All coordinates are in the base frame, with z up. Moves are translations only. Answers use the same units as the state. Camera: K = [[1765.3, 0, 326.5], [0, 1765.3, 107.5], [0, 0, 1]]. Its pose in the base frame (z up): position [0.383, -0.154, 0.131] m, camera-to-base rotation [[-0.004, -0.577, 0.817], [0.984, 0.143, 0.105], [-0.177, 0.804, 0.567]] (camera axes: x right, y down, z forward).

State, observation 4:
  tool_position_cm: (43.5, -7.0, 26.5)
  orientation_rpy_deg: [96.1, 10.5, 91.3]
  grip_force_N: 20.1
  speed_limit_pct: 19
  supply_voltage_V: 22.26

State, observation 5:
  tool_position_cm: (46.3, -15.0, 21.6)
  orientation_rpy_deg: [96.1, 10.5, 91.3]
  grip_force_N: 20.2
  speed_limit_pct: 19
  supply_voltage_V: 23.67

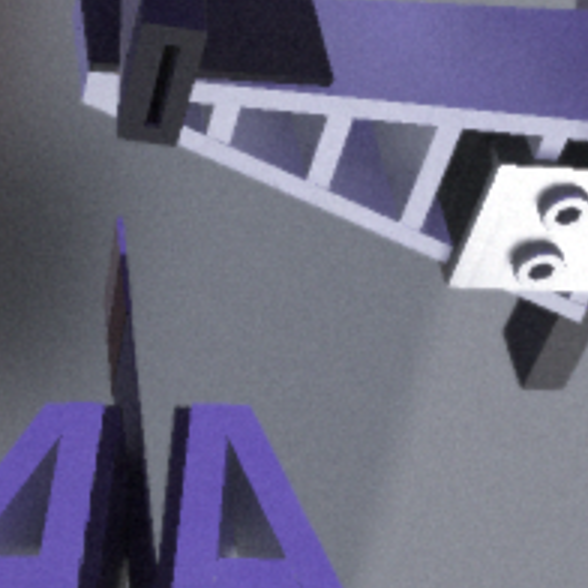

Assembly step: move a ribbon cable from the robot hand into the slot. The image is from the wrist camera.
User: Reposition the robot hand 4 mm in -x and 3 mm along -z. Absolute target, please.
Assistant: (45.9, -15.0, 21.3)

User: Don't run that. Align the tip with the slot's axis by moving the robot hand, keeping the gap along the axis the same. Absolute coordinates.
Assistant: (46.3, -14.7, 21.4)
